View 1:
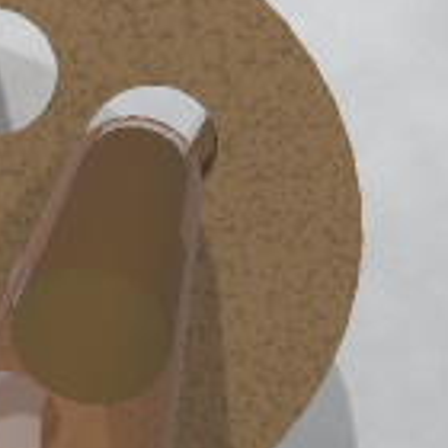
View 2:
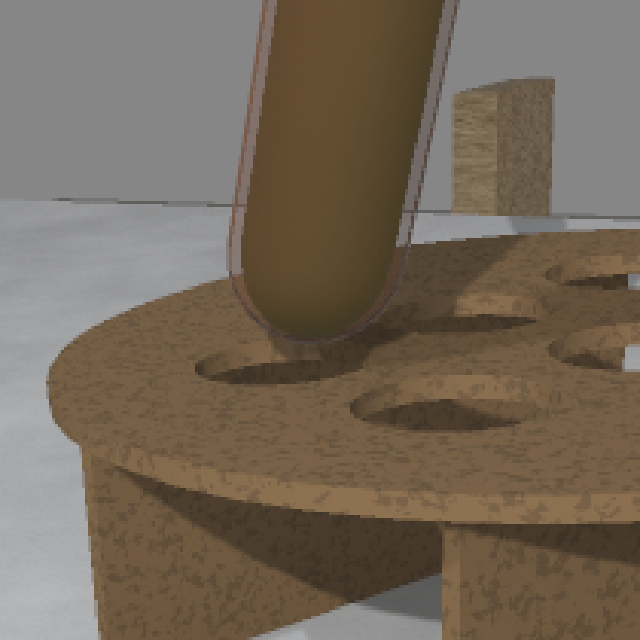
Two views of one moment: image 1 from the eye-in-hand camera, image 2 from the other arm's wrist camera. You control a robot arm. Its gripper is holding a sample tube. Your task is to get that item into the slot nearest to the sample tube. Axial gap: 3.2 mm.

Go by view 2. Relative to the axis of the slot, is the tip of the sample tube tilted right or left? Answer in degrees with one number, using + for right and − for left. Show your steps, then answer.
Tip at (300, 339)
30 mm back along its center line: (337, 131)
If it were straight, that would be at (294, 130)
The difference has a component of 43.4 px right
At about 7.14 px/mm, that's 43.4 / 7.14 = 6.1 mm
Its tail end leans asin(6.1 / 30) = 12° that way, so its tip points left
=> -12
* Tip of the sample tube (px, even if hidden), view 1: (139, 159)
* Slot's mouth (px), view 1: (150, 150)
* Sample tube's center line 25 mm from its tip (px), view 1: (124, 210)
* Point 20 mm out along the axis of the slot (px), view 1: (160, 182)
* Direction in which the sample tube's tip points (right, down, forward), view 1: [0.25, -0.39, 0.89]
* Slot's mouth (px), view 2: (284, 360)
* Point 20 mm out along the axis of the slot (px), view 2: (279, 226)
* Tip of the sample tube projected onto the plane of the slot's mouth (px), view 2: (301, 360)
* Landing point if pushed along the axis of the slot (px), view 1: (138, 154)
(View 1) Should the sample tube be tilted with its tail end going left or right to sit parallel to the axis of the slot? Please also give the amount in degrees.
Right, 12°
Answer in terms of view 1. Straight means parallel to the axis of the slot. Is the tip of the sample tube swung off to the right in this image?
Yes.
